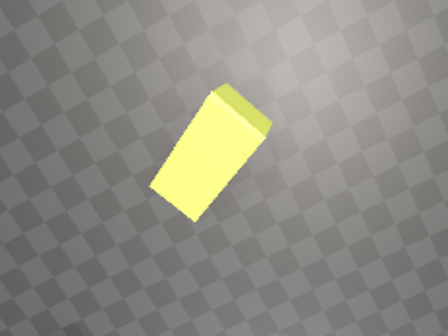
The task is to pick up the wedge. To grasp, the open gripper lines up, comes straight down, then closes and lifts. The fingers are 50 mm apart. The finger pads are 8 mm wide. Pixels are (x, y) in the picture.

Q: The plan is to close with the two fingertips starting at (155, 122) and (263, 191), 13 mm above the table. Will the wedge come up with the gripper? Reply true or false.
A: true
